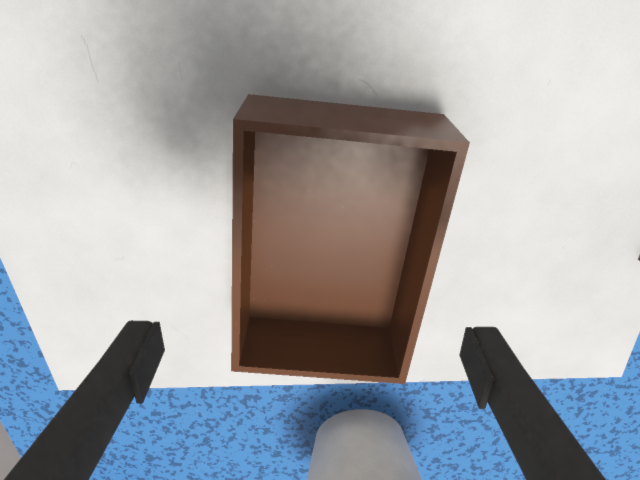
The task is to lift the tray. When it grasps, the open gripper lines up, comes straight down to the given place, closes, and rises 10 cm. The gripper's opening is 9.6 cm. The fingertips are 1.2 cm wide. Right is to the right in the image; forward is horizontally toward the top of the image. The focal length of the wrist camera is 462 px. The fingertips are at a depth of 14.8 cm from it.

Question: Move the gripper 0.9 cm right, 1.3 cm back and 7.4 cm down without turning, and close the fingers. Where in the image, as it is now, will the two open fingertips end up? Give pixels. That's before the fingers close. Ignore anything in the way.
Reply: (231, 252) and (434, 255)

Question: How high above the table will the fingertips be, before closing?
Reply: 2.6 cm

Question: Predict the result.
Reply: It's held firmly, and lifts cleanly.

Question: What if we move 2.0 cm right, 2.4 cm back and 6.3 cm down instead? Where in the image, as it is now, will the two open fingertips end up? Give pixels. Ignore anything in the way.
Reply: (255, 283) and (460, 287)
